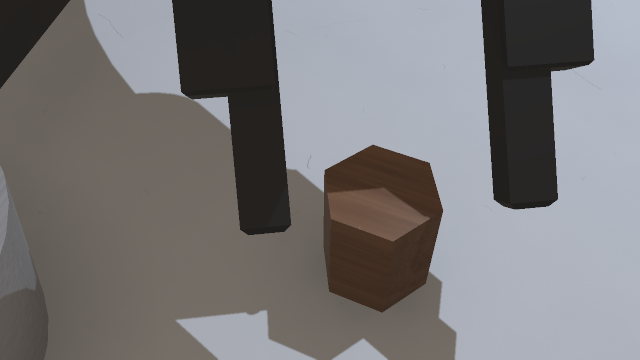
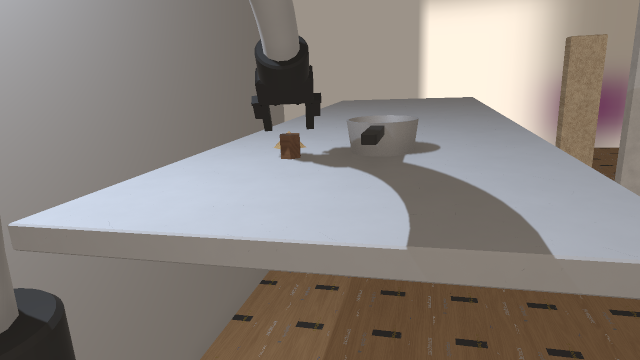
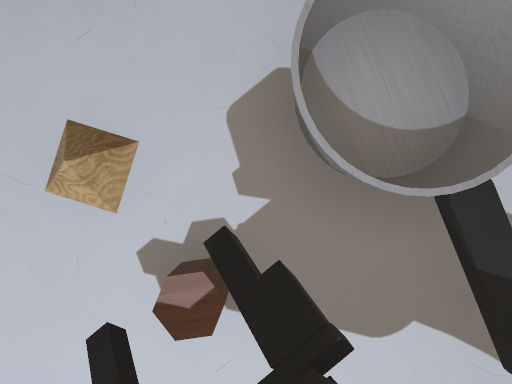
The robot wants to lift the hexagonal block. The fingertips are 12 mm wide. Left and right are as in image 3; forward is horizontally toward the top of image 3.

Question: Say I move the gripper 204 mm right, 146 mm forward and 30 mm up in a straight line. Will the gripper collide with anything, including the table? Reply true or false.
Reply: true
